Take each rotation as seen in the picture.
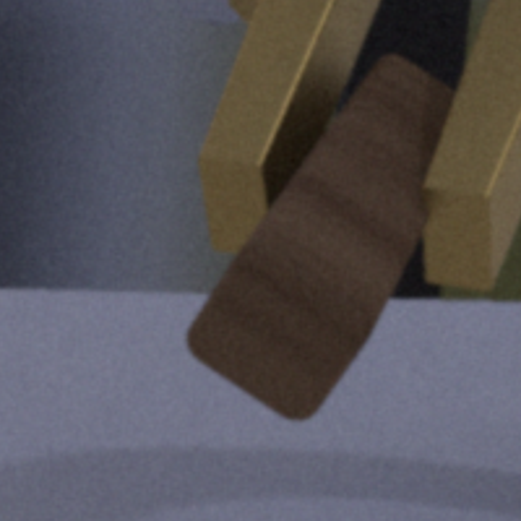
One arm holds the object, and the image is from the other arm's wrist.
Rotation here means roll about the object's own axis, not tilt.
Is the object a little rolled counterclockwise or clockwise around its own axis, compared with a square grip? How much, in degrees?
29.2 deg clockwise
